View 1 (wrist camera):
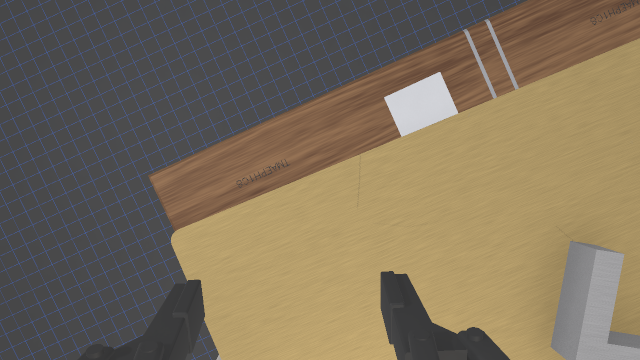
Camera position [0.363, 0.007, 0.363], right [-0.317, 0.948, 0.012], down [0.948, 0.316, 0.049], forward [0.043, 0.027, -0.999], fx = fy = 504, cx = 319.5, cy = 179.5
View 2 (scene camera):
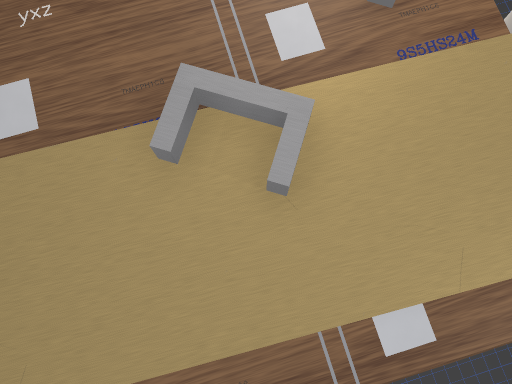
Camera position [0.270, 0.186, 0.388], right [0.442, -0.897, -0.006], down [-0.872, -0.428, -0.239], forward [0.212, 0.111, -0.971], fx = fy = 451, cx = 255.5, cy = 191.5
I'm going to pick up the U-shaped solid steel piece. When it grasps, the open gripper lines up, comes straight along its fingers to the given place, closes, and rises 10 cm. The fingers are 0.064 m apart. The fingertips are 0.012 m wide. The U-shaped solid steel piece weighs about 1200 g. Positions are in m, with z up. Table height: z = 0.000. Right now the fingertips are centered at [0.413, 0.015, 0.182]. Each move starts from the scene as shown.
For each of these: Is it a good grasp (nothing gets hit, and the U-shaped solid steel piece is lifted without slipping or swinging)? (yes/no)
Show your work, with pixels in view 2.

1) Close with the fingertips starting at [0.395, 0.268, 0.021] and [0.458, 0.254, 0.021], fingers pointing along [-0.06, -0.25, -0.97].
Open fingertips: [237, 126] and [282, 74]
Their height above the table: 0.021 m
Way in: clear.
The fingers overlap it by 0.015 m from their tips.
Width at the pads: 0.027 m
Once gripped, the pads press on it about 20° from head-on.
Weight: about 1200 g
Center of mass: [237, 119]
That's more twist than the pads can resist.
Answer: no

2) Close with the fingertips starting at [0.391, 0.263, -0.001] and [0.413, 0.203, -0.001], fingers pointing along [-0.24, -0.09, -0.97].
Open fingertips: [240, 142] and [310, 148]
Their height above the table: -0.001 m
Way in: a finger hits the table at [237, 133].
Answer: no
